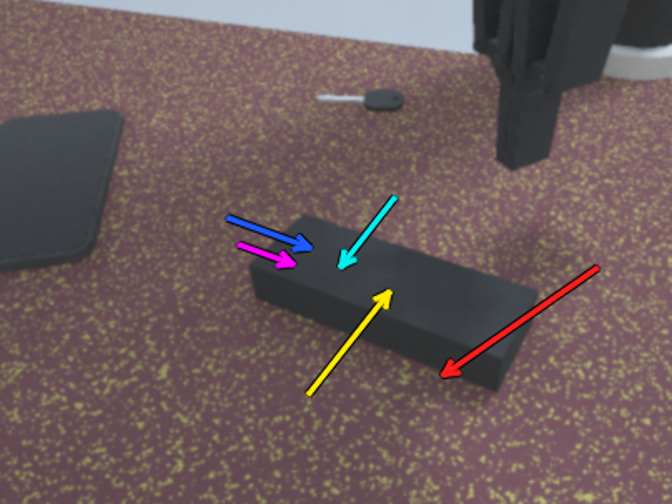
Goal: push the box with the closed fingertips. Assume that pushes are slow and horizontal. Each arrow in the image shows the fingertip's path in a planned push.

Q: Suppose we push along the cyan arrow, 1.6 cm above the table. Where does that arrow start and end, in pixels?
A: From (394, 197) to (341, 265)

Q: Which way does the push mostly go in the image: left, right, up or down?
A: down

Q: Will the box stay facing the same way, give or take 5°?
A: No.
